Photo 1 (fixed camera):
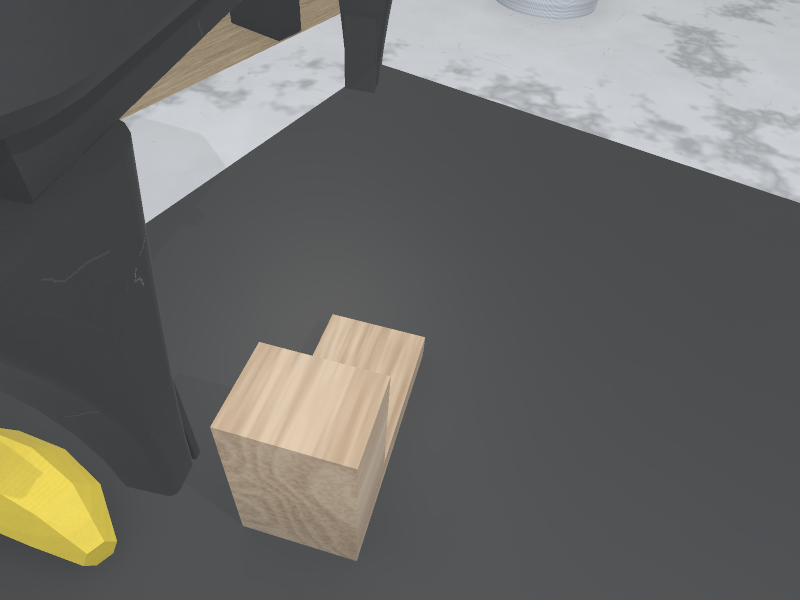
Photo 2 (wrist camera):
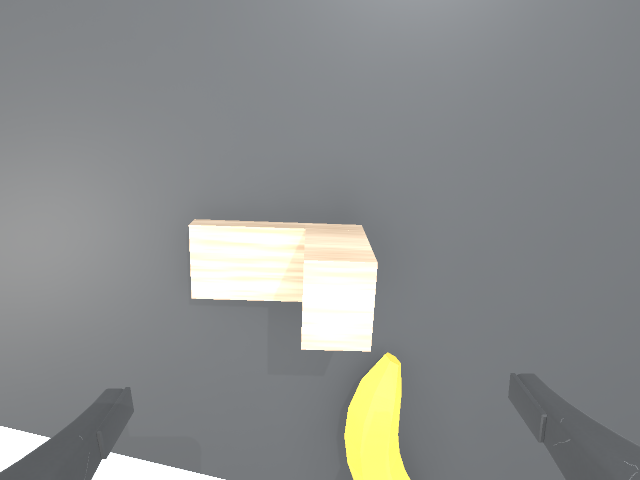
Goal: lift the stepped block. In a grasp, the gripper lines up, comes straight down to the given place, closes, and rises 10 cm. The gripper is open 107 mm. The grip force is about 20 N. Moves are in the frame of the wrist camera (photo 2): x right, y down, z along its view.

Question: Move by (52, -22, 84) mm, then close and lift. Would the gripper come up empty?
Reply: Yes

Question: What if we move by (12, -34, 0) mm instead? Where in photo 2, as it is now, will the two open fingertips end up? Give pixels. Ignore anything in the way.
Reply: (175, 278) and (551, 265)

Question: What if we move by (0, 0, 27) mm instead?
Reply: (164, 371) and (476, 360)

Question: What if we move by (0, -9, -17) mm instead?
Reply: (104, 387) and (536, 371)
